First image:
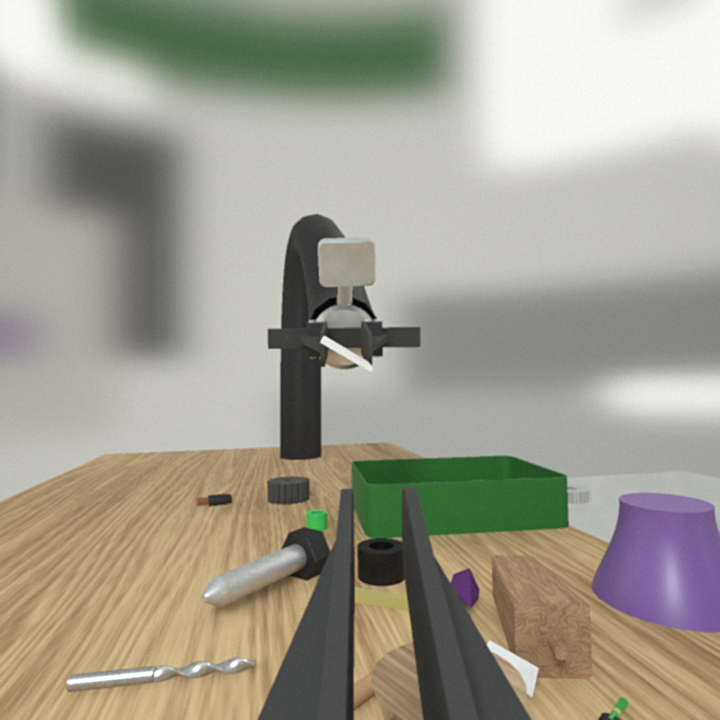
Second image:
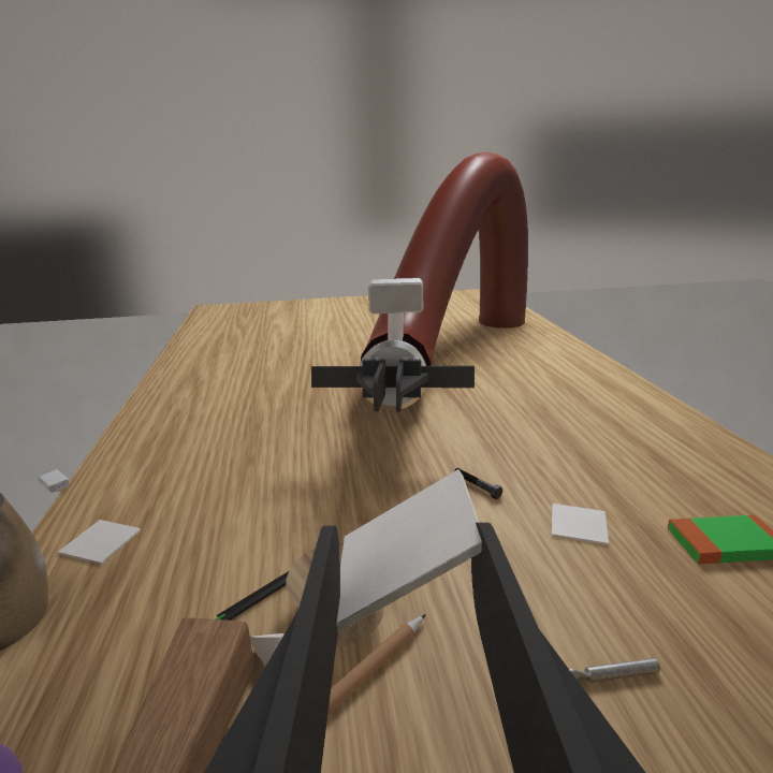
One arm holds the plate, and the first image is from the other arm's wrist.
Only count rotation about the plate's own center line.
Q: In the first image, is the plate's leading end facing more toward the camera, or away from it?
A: toward

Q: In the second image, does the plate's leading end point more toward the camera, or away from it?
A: away

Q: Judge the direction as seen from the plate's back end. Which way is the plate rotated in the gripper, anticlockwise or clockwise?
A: anticlockwise

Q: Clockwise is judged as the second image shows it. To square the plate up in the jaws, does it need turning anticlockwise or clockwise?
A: clockwise
